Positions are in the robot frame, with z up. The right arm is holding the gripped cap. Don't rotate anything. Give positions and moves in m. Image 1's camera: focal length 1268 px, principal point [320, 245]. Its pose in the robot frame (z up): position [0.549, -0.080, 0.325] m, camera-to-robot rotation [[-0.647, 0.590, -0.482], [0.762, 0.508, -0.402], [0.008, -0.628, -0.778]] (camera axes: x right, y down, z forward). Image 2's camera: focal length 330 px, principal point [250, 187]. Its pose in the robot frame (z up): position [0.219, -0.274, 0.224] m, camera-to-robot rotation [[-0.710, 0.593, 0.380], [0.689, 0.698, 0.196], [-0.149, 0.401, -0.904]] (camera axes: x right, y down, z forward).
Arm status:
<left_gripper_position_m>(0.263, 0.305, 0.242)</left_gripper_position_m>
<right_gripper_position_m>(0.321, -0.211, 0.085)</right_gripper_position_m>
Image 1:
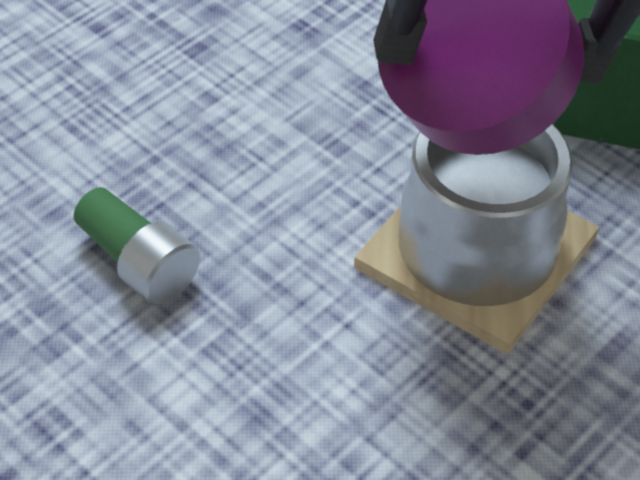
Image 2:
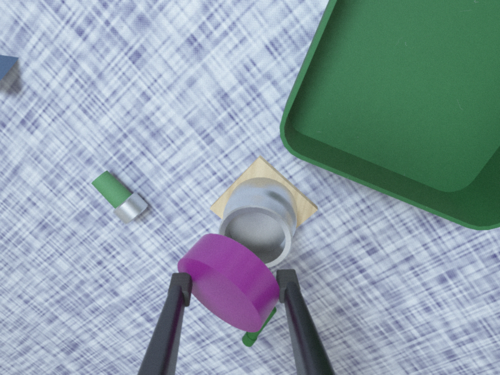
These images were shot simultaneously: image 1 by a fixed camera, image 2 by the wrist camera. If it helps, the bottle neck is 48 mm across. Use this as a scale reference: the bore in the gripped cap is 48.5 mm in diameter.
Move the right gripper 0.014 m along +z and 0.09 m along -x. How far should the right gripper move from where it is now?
(-0.090, 0.000, 0.014)
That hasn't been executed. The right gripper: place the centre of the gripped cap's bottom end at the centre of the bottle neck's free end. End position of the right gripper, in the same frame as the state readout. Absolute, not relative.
(0.319, -0.206, 0.050)
